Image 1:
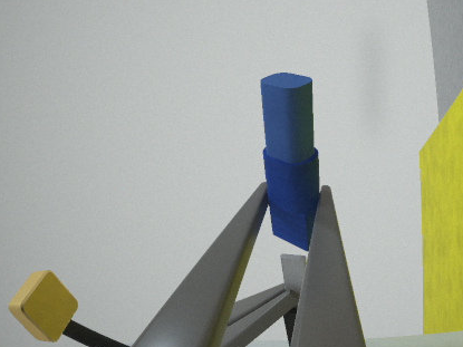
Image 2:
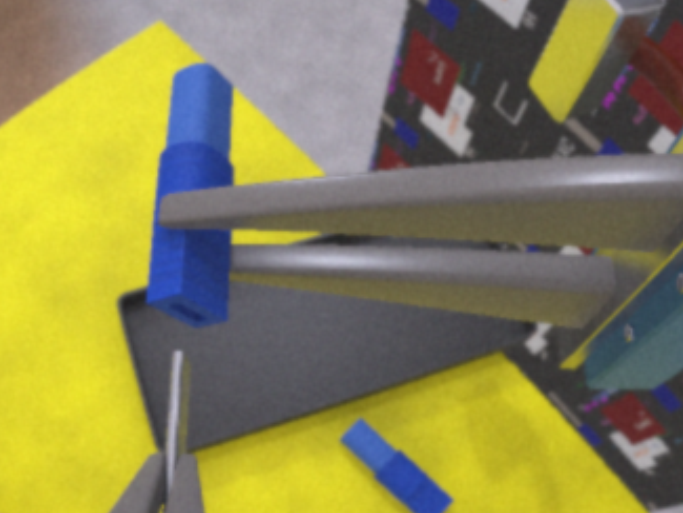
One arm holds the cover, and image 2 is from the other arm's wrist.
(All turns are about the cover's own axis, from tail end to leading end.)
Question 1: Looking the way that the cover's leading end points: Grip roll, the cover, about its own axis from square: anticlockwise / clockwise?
Clockwise
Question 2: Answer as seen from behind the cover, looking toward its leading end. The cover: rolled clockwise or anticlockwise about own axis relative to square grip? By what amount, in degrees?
29° clockwise
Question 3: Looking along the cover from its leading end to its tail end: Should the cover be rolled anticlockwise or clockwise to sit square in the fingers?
Clockwise
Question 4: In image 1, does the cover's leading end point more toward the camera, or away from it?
Away
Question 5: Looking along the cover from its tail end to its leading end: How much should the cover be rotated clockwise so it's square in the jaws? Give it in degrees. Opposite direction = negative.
-29
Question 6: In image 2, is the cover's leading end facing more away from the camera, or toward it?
Toward
